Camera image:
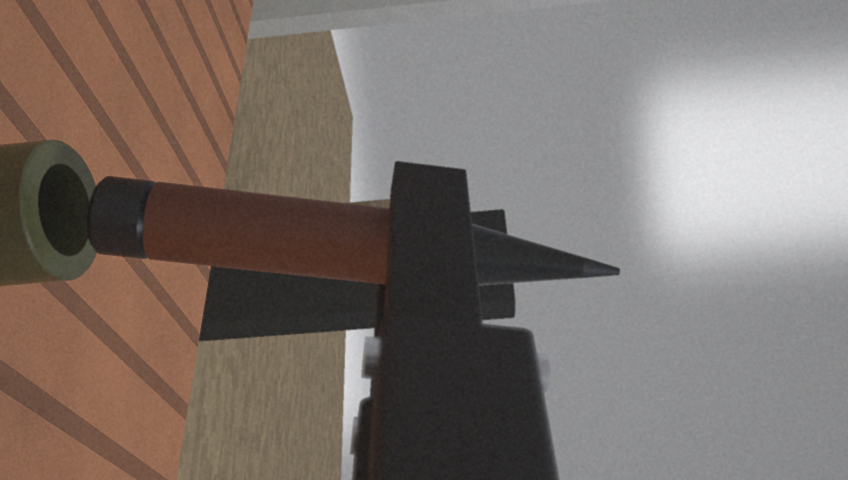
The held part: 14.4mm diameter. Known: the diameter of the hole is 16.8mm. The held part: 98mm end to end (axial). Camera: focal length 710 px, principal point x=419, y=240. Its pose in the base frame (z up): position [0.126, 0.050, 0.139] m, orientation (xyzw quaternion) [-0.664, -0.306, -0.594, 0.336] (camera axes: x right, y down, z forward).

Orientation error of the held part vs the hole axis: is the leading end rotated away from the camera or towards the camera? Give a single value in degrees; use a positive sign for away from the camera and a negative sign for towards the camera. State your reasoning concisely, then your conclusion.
If it were straight, the held part would be seen about 62° from end-on
It's seen about 71° from end-on
Its tail end leans 71 - 62 = 9° away from the camera, so its leading end points towards the camera
Answer: -9
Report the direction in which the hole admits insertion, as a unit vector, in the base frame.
[0.00, 0.00, -1.00]
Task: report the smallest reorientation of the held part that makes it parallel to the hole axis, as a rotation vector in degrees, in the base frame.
[1, -14, 0]
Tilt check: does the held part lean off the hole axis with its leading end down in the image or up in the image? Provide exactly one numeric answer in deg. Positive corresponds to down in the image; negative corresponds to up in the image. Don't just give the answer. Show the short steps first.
Leading end at x=100, y=214
50 mm back along its center line: x=374, y=244
If it were straight, that would be at x=372, y=190
The difference has a component of 55.9 px down in the image
At about 5.48 px/mm, that's 55.9 / 5.48 = 10.2 mm
Its tail end leans asin(10.2 / 50) = 12° that way, so its leading end points up in the image
Answer: -12
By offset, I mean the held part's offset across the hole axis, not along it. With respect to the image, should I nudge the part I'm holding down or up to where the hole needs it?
up
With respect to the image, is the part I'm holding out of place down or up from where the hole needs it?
down
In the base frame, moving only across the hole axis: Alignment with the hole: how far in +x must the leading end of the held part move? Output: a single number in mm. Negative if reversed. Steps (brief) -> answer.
Move down in the image ≈ -1.3 mm, along [0.86, -0.52, 0.00]
Move away from the camera ≈ -0.7 mm, along [0.52, 0.86, 0.00]
x: -1.3 × 0.86 + -0.7 × 0.52 = -1.5 mm
Answer: -1.5
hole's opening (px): x=66, y=210
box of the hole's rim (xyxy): [38, 164, 90, 256]
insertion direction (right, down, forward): [-0.99, 0.08, 0.07]
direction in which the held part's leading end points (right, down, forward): [-0.99, -0.11, -0.09]
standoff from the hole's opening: 5.8 mm
